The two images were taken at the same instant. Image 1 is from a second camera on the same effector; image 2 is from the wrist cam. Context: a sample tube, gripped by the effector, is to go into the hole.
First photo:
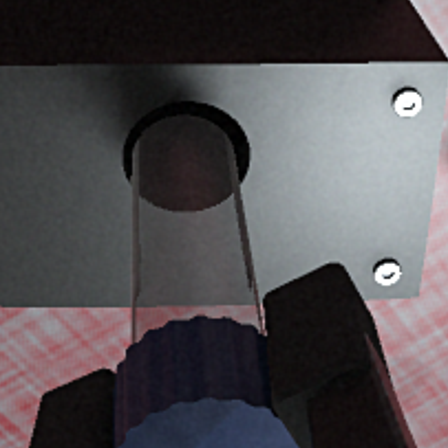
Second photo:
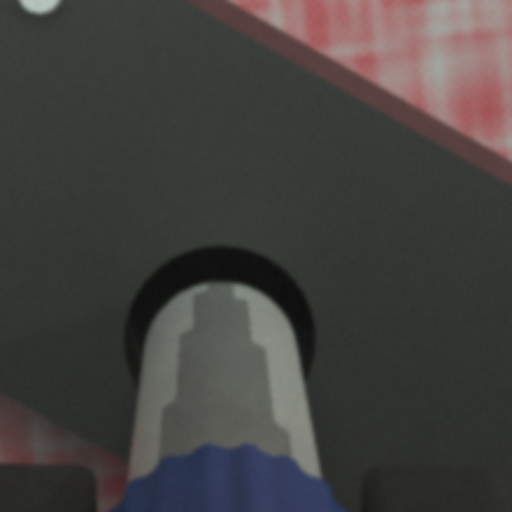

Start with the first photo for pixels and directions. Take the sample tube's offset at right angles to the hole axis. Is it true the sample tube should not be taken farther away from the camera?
No
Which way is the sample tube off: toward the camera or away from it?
Toward the camera, 1 mm.
